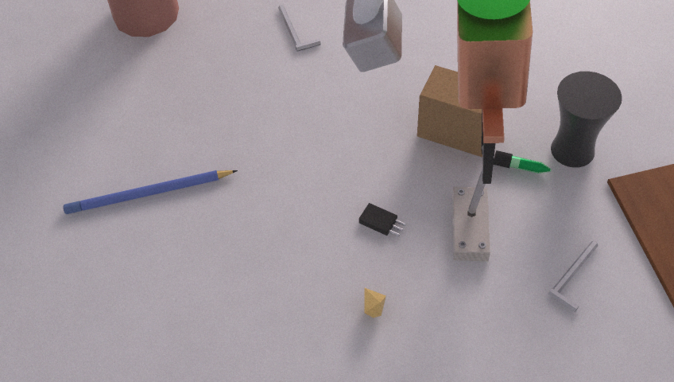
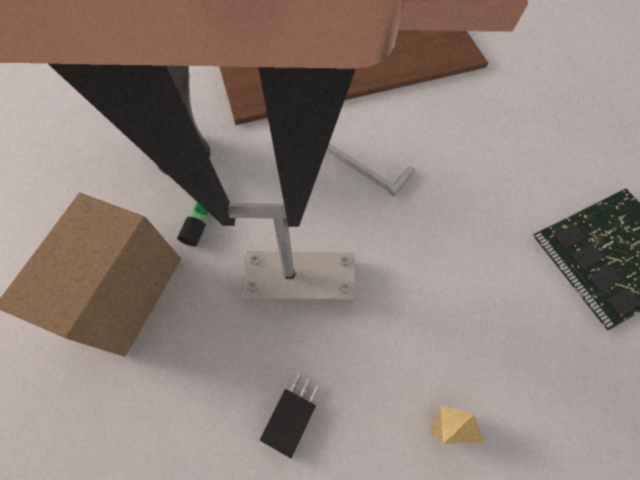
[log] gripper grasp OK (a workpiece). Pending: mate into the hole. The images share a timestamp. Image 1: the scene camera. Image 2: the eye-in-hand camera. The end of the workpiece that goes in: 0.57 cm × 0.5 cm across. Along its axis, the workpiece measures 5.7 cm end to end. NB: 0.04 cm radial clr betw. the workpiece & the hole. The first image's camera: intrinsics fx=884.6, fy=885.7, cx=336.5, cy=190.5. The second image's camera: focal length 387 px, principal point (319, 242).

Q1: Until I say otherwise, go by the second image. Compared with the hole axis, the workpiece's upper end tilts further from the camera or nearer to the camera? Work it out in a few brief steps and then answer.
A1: If it were straight, the workpiece would be seen about 20° from end-on
It's seen about 26° from end-on
Its upper end leans 26 - 20 = 6° further from the camera, so its bottom points nearer to the camera
Answer: Further
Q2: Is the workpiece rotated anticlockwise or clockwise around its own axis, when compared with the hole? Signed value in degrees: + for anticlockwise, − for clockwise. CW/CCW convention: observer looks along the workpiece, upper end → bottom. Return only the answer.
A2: 0
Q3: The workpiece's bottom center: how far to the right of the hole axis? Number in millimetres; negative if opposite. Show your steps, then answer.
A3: Bottom at (288, 272), hole at (289, 273)
Gap along the axis ≈ 2.0 mm
Pushed straight in, it lands at (288, 273)
Its miss has a component of 1.3 px to the left
Scale that way ≈ 1.98 px/mm
Offset = 1.3 / 1.98 = 0.7 mm
Answer: -0.7
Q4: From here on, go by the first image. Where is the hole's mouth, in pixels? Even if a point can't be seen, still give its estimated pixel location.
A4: (471, 213)
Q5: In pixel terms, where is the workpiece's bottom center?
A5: (471, 210)
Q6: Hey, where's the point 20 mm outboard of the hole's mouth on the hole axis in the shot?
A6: (474, 197)
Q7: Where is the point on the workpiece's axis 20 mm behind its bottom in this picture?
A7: (477, 195)
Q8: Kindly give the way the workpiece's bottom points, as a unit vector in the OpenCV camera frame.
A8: [-0.07, 0.57, 0.82]
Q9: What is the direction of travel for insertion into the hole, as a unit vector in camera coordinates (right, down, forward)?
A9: [0.03, 0.57, 0.82]
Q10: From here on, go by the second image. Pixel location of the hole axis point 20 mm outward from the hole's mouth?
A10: (287, 258)
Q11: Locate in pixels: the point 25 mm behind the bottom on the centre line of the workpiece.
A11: (284, 248)
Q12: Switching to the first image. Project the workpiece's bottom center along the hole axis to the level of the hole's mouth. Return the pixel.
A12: (471, 212)
